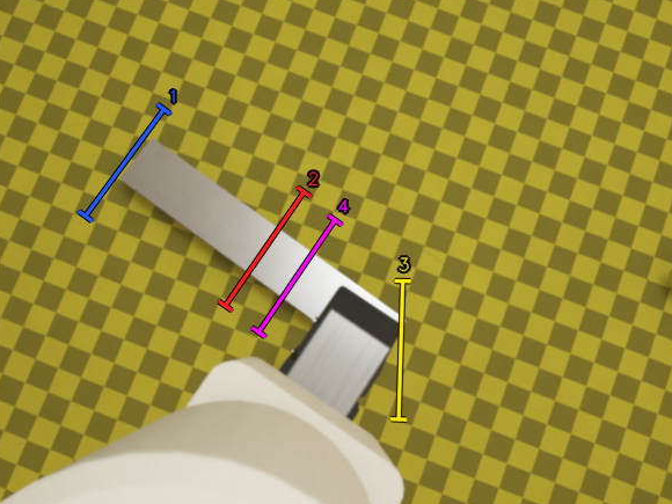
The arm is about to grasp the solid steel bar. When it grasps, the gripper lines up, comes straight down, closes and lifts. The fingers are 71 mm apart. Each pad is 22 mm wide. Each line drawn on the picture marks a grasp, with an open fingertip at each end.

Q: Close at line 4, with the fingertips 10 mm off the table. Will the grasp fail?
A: No
